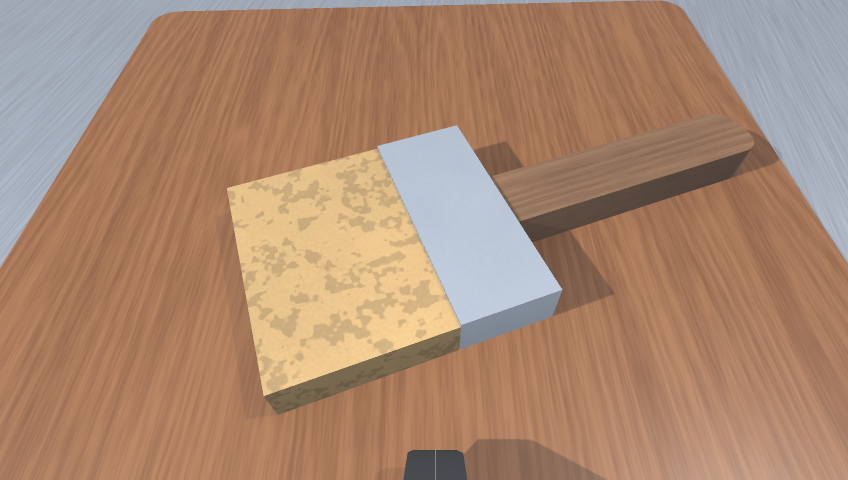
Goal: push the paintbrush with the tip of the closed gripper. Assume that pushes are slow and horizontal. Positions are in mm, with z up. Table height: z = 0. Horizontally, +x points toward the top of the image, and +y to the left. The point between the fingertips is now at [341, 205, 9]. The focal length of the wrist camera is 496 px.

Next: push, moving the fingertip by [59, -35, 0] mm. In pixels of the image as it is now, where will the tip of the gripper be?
[562, 228]

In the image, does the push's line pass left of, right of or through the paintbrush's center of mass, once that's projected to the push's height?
Right of it

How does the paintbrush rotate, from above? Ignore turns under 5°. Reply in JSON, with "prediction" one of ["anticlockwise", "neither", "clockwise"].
{"prediction": "anticlockwise"}

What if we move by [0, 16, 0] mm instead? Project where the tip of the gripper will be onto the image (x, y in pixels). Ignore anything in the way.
[357, 461]
